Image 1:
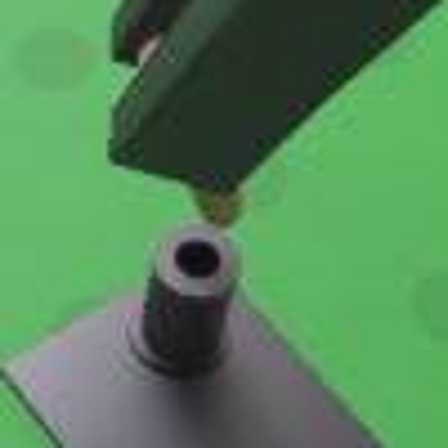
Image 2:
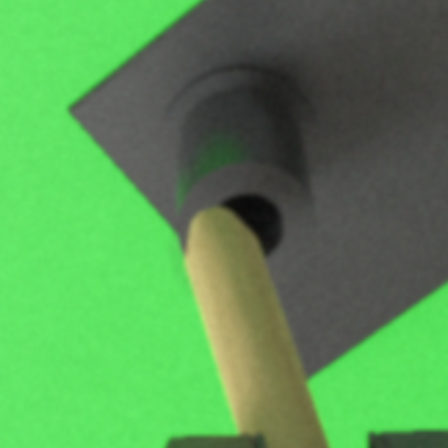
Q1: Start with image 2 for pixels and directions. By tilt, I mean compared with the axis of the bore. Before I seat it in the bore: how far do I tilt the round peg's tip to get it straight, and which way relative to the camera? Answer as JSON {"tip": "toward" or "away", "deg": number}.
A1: {"tip": "away", "deg": 18}
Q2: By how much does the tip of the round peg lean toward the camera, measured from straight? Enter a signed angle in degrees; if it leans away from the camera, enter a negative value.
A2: 18°
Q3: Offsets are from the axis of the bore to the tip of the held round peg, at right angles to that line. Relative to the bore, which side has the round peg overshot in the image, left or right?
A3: Left
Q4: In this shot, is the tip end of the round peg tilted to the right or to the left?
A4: It's tilted to the left.
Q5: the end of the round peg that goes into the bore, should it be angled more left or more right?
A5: right
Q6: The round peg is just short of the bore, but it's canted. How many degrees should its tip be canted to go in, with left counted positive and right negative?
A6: -10°
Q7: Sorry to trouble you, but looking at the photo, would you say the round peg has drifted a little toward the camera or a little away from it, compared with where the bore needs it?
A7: toward
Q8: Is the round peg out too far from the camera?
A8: No
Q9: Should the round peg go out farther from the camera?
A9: Yes
